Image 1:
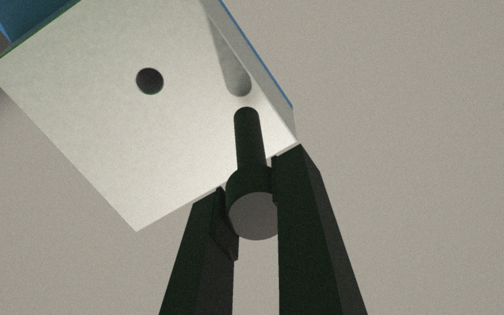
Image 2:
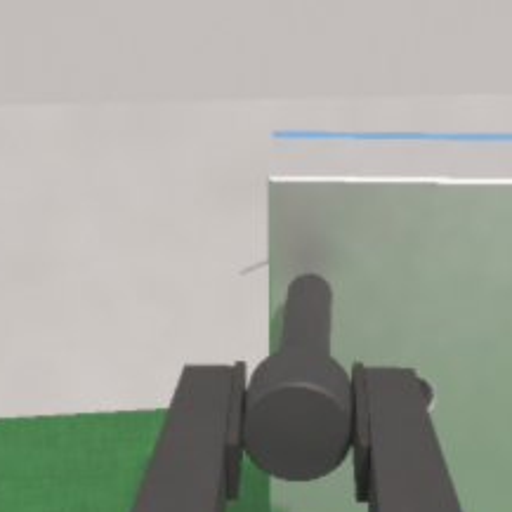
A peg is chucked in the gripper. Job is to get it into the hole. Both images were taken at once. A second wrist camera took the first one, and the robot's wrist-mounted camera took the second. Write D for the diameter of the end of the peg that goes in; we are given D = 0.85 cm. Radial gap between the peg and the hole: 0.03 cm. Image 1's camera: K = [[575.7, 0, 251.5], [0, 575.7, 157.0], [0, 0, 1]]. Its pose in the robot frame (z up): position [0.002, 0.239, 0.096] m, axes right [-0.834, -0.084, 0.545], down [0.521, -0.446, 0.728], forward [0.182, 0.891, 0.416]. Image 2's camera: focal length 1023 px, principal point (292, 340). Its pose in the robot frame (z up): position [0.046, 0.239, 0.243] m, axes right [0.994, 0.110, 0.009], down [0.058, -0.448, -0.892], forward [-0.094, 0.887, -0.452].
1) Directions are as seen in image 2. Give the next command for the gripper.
Swing the peg's rear end 3° further from the camera, pivoting on its tip. Shift the peg 18 mm to the right and 29 mm further from the camera. Then guide it straight in.
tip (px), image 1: (246, 118)
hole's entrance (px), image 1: (149, 81)
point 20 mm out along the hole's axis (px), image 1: (139, 106)
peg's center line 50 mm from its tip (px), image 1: (257, 208)
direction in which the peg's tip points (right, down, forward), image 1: [-0.06, -0.51, 0.86]
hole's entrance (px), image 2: (411, 398)
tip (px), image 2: (309, 295)
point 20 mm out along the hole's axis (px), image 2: (421, 451)
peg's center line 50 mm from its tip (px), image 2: (297, 422)
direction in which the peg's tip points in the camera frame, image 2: [0.05, -0.40, 0.91]
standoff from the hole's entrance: 7 mm
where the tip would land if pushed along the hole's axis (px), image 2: (309, 279)
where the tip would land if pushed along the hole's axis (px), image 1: (246, 109)
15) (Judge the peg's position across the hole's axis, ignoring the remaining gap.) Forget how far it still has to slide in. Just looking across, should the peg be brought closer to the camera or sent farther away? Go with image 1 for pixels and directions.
closer
